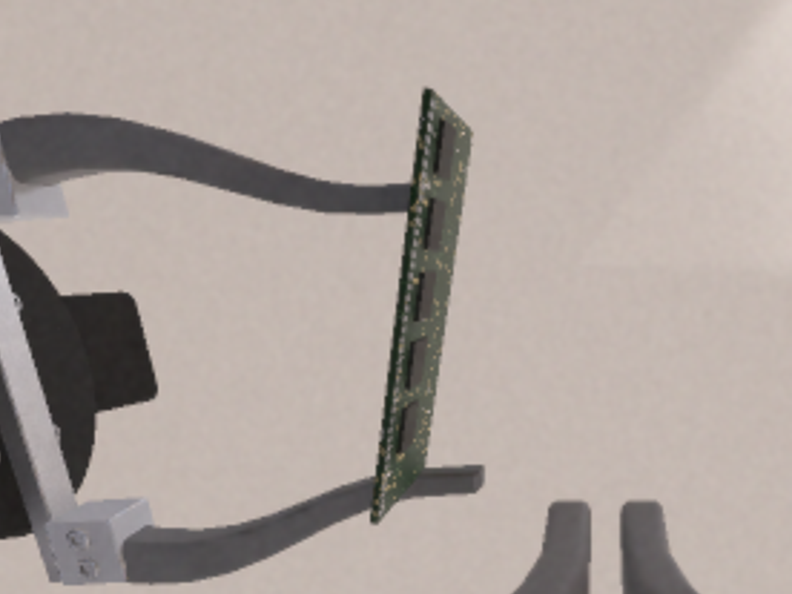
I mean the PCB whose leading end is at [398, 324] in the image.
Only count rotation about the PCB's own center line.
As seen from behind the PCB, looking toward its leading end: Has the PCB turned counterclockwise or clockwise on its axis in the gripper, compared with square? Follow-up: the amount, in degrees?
counterclockwise, 16 degrees
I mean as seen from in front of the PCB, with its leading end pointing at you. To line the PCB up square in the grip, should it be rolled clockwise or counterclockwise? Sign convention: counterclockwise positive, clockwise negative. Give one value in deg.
16
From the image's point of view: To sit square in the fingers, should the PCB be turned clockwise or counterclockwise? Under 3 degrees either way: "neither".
counterclockwise
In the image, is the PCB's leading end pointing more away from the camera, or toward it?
toward
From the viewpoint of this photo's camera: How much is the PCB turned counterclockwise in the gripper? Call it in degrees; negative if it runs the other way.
-16
